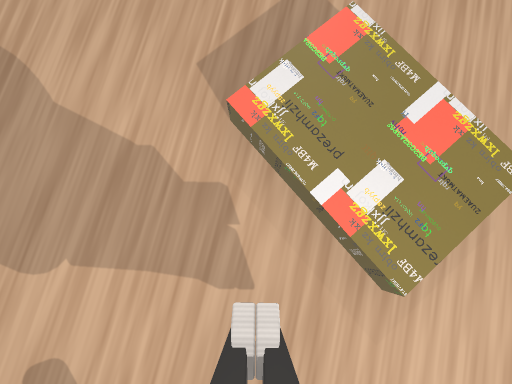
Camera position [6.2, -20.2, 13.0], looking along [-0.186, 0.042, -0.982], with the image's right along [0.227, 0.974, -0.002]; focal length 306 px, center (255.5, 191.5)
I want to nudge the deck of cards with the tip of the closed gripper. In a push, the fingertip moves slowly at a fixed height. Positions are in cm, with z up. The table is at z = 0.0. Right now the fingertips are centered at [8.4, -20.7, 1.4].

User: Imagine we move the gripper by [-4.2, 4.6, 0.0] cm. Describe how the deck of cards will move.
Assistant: It slides along with almost no turn.

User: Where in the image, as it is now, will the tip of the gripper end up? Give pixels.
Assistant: [346, 175]

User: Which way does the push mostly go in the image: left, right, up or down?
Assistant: up

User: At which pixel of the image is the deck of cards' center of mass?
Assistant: [367, 143]
